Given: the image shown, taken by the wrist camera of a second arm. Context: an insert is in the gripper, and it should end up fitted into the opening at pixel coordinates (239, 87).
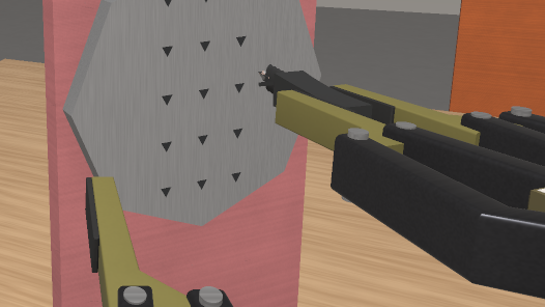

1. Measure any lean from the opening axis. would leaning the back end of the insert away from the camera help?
yes
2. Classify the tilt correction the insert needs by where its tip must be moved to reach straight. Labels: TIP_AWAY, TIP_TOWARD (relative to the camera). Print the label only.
TIP_TOWARD
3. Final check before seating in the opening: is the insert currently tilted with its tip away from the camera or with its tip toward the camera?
It is tilted with its tip 10° away from the camera.
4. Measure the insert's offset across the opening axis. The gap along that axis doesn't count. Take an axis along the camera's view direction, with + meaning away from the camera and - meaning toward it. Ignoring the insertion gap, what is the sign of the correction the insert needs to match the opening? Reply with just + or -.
+
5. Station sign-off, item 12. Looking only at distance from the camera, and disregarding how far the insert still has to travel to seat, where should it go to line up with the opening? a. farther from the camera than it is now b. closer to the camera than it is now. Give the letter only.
a
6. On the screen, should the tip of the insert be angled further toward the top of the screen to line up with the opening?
No
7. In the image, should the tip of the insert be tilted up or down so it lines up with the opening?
down
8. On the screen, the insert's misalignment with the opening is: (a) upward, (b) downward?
(a) upward
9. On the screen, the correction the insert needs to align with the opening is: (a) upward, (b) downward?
(b) downward
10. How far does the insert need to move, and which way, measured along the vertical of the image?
8 mm toward the bottom
